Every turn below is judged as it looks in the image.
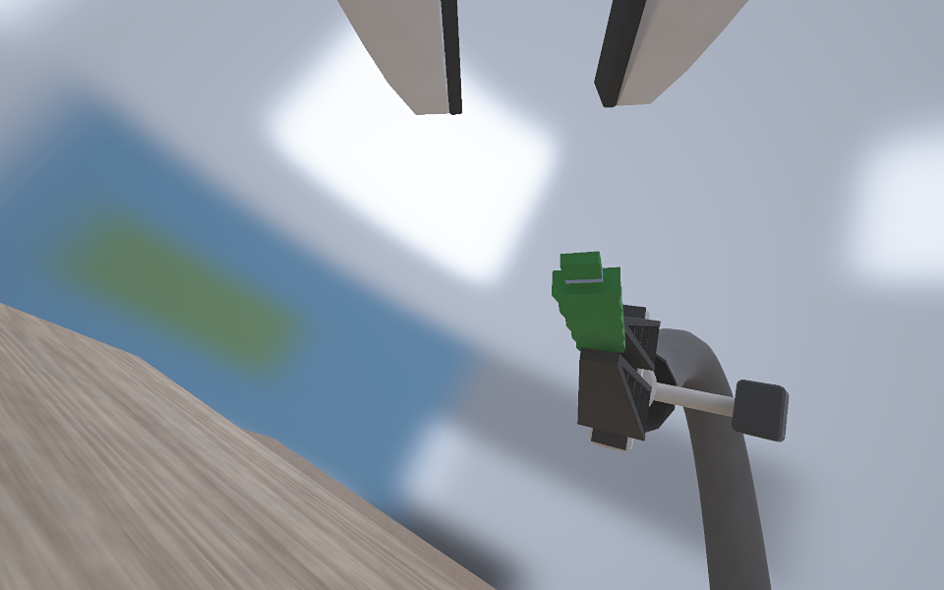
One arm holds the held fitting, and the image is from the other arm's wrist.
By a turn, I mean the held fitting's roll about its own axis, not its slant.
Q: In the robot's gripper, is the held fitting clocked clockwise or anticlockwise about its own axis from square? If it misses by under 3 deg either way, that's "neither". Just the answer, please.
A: anticlockwise
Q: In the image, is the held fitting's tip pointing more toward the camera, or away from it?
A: toward
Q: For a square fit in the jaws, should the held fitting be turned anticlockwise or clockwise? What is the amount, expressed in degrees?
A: clockwise, 10 deg
